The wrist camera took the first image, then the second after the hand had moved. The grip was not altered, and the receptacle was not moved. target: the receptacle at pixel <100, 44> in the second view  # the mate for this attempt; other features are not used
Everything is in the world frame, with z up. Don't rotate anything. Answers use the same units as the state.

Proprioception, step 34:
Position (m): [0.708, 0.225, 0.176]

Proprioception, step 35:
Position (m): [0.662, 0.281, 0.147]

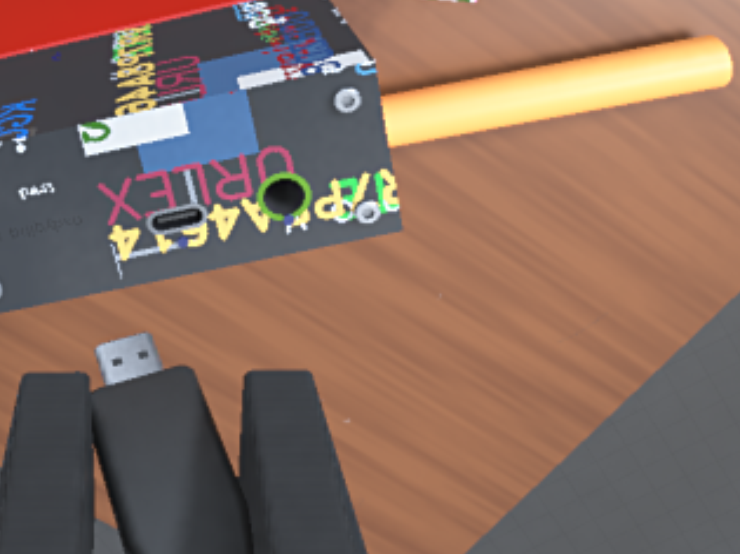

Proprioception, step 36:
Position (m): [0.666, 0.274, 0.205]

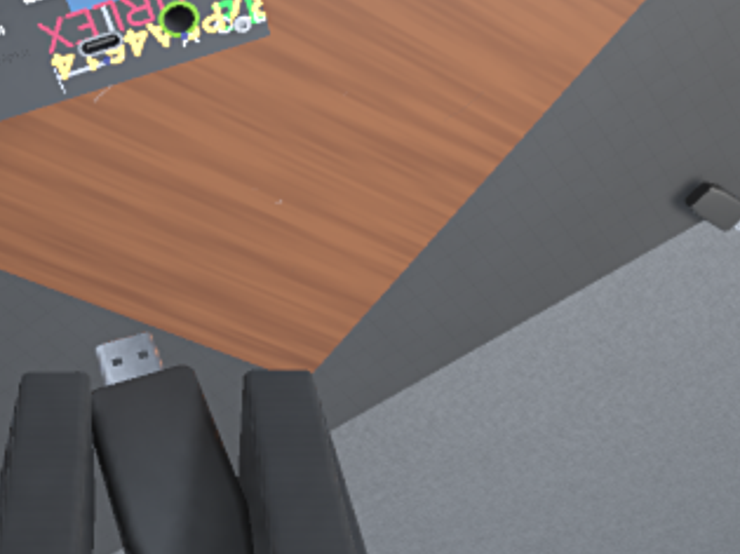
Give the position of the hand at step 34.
[0.708, 0.225, 0.176]

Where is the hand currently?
[0.666, 0.274, 0.205]

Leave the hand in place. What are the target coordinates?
[0.666, 0.274, 0.205]
